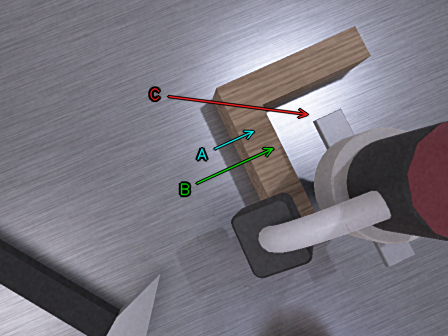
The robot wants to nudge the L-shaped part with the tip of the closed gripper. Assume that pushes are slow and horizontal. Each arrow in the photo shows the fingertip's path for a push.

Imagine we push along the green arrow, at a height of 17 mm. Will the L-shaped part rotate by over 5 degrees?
Yes.
